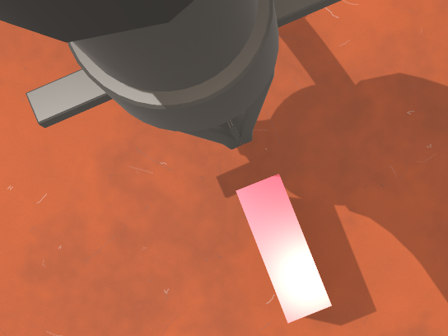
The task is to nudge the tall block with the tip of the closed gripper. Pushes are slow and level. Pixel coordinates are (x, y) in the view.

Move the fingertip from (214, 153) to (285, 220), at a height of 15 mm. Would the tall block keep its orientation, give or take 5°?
No
